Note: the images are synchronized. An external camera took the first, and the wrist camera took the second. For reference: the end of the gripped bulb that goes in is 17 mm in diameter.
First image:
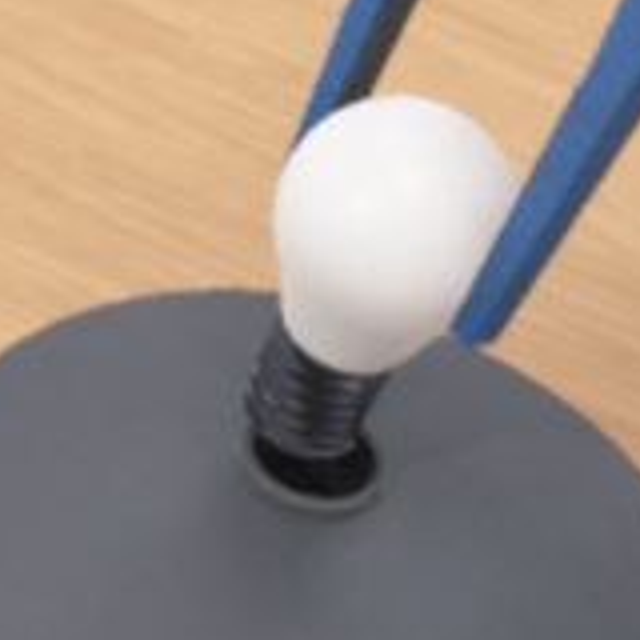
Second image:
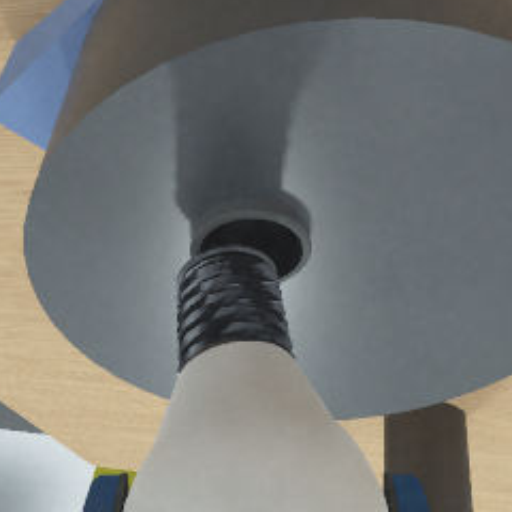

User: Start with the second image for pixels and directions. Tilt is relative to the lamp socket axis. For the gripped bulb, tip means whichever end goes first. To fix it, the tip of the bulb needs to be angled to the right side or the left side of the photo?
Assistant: It needs to be angled to the right side.

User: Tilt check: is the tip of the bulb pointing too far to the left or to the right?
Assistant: left

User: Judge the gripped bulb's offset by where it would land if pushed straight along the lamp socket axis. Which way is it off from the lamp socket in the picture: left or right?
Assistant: Left

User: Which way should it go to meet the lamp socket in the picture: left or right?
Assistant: Right

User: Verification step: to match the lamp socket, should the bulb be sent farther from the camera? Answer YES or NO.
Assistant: NO

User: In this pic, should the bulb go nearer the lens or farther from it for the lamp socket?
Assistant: Nearer

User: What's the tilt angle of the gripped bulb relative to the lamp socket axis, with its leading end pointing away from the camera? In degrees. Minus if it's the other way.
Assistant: 4.4
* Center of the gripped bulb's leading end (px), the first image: (299,415)
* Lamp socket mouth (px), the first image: (314,453)
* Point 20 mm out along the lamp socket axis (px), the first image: (350,342)
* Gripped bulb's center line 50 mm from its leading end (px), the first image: (437,140)
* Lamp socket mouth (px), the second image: (250,253)
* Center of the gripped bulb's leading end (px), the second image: (227,277)
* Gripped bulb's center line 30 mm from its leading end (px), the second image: (249,484)
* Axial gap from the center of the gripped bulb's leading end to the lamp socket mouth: 3.9 mm
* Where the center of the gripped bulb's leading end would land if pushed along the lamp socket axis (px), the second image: (227,256)
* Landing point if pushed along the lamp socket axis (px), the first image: (292,436)

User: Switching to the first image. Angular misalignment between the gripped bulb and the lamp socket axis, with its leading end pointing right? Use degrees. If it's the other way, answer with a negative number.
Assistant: -7.3

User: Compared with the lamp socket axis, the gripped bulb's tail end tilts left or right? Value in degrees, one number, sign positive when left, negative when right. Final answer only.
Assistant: -7.3
